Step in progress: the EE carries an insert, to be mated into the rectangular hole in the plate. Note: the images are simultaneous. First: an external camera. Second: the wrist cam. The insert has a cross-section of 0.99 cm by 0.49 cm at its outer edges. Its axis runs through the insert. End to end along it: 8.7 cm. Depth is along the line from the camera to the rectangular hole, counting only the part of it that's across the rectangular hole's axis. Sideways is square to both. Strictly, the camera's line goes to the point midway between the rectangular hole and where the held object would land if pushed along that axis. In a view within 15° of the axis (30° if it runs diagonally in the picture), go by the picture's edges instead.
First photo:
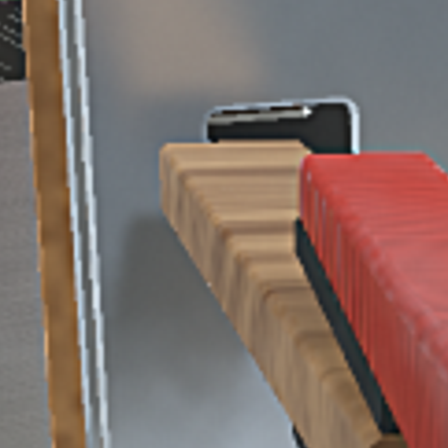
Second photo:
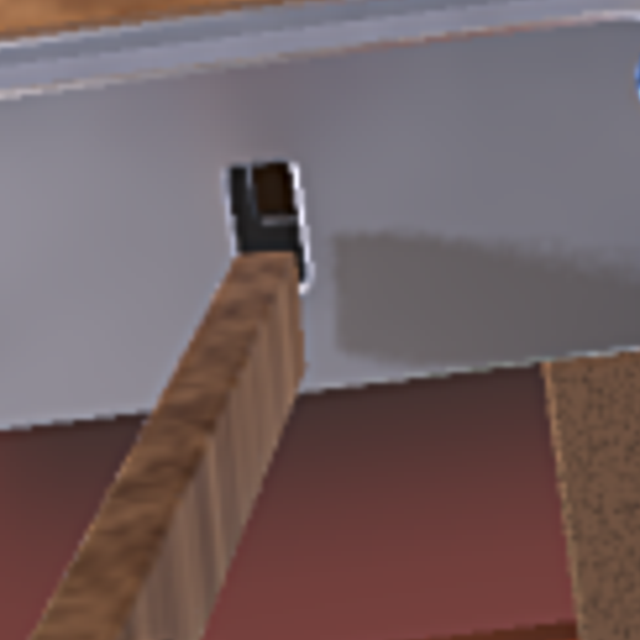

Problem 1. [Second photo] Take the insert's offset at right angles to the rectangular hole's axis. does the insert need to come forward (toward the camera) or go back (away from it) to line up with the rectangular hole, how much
forward, 4 mm

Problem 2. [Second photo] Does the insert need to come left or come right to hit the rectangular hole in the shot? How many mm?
Left, 1 mm

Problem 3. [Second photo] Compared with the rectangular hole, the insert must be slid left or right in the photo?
Left

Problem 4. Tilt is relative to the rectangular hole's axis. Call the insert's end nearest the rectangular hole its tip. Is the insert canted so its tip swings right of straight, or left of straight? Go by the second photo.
Right

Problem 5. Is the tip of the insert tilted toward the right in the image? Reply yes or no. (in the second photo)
yes

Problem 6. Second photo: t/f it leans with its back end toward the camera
false

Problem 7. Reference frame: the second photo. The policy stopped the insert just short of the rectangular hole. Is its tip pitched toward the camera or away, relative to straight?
Its tip is pitched toward the camera.

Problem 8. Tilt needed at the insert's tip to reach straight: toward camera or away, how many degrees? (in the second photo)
Away, 2°

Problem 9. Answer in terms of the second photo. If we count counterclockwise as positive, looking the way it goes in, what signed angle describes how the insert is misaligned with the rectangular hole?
-3°

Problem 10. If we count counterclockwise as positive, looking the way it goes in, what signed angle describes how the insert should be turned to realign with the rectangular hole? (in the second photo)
3°
